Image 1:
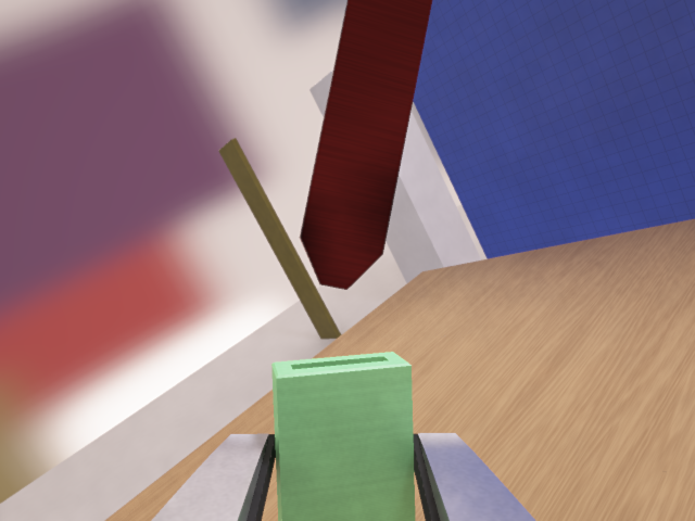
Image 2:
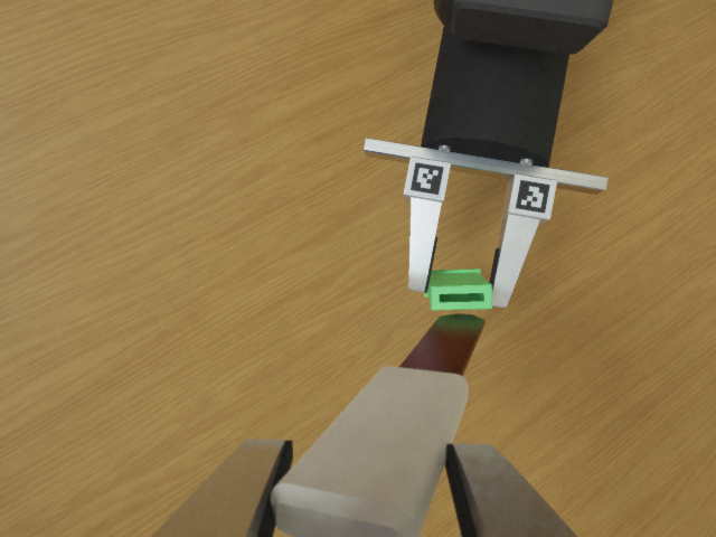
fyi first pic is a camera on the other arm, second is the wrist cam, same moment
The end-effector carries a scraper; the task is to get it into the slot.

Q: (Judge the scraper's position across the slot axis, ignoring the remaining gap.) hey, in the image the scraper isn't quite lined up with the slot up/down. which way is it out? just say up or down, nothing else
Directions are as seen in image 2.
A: down
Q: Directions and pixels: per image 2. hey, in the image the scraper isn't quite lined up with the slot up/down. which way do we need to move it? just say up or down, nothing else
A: up
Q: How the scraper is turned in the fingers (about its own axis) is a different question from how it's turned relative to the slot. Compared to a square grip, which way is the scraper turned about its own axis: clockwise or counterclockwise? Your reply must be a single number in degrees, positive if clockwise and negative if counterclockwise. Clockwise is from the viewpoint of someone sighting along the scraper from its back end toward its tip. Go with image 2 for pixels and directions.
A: -1
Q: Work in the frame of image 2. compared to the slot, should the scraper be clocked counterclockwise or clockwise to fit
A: counterclockwise
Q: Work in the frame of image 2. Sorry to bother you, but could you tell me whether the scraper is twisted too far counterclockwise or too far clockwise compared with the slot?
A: Clockwise
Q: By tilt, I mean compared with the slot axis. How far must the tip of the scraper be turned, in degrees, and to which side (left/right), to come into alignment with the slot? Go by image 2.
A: 14 degrees, left
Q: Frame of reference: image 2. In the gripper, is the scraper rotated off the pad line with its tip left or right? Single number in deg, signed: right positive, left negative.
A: 18
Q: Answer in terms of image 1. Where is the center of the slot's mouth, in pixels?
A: [339, 362]
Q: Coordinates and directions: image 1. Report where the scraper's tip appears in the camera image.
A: [333, 287]
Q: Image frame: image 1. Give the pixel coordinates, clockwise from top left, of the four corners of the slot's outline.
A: [290, 364], [383, 356], [389, 360], [292, 369]
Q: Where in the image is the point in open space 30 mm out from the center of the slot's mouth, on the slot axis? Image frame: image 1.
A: [334, 197]
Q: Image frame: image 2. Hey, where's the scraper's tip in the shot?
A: [465, 315]
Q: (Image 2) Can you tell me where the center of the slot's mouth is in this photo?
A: [461, 297]
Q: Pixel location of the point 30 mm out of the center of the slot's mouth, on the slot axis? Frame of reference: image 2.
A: [470, 311]
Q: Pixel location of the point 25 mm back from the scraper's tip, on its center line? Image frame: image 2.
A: [454, 332]
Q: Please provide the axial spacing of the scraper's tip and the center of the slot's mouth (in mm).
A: 13.4
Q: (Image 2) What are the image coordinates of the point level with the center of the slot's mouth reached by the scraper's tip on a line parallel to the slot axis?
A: [461, 308]
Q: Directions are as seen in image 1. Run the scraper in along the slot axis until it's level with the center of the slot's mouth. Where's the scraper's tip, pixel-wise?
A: [335, 356]
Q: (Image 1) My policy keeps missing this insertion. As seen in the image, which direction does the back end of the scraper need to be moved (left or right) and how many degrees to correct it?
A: Left, 13 degrees
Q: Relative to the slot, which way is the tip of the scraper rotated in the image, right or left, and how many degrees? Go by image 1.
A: Left, 13 degrees
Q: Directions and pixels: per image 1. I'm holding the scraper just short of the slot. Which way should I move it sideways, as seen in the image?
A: Right.
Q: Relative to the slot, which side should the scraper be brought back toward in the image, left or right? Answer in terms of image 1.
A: Right
